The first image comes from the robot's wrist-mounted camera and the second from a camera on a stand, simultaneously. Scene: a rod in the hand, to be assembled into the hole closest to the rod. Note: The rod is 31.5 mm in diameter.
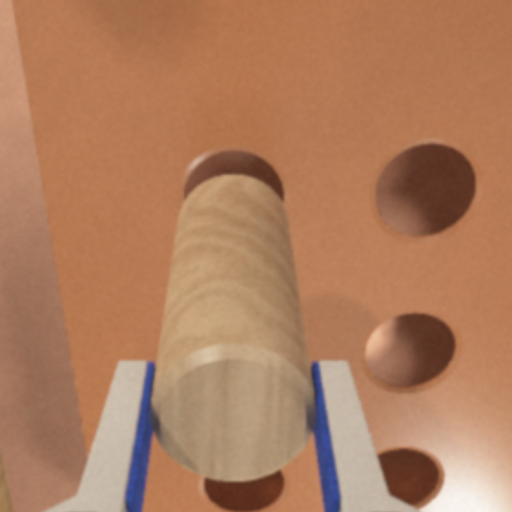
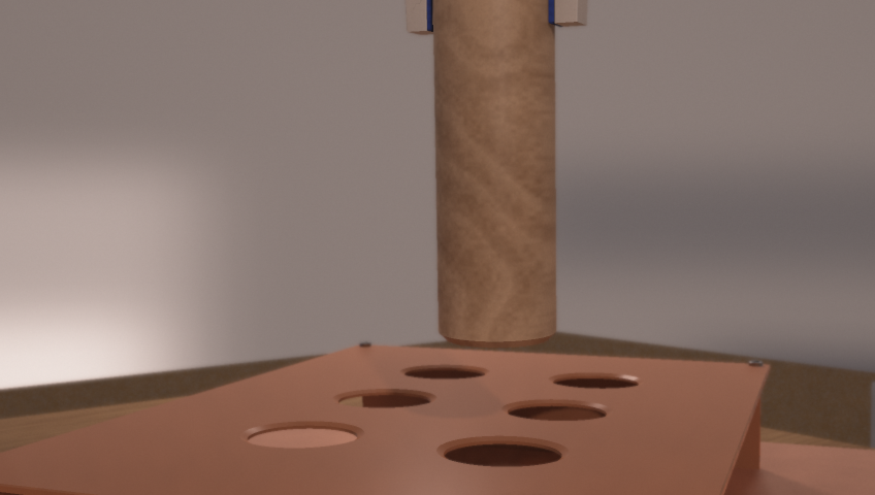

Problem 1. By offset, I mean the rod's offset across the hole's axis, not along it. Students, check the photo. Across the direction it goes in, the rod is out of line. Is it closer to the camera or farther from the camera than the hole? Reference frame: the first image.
Closer
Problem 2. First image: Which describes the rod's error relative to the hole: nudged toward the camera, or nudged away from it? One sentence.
It's nudged toward the camera.
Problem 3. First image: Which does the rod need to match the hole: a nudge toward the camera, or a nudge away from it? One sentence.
It needs a nudge away from the camera.
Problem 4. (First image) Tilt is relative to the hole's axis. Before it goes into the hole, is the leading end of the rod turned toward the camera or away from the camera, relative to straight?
away
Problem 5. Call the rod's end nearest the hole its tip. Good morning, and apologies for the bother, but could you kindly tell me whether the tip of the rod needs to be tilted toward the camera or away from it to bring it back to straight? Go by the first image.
Toward
